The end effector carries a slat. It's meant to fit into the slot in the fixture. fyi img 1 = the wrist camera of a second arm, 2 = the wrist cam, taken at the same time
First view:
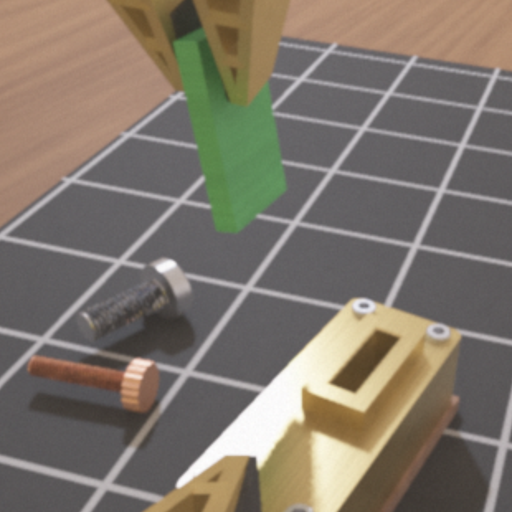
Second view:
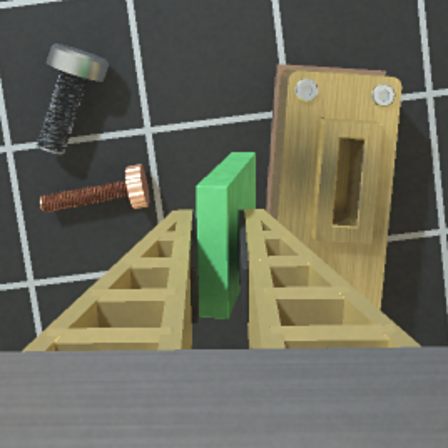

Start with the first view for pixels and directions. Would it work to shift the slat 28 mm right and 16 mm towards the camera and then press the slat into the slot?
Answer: No. Swing the slat's tail end 9.1° right and 5.1° towards the camera, pivoting on its tip. Twist it 4.4° clockwise, as seen from its tail end. Then make that move, and slide it straight in.
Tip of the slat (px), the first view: [253, 210]
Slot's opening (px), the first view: [366, 358]
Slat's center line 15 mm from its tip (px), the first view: [240, 149]
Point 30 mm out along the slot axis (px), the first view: [372, 254]
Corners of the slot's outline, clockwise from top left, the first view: [376, 327], [401, 336], [354, 392], [328, 383]
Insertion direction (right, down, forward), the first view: [-0.06, 0.80, 0.60]
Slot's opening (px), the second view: [348, 182]
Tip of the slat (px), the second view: [244, 201]
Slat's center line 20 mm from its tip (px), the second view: [231, 222]
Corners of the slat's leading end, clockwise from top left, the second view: [232, 152], [255, 152], [256, 251], [233, 250]
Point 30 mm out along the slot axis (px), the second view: [373, 207]
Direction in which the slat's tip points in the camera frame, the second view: [0.18, -0.10, 0.98]
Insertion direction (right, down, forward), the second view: [0.00, -0.11, 0.99]
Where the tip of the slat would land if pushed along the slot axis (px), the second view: [239, 176]
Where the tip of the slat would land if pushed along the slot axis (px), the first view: [256, 319]
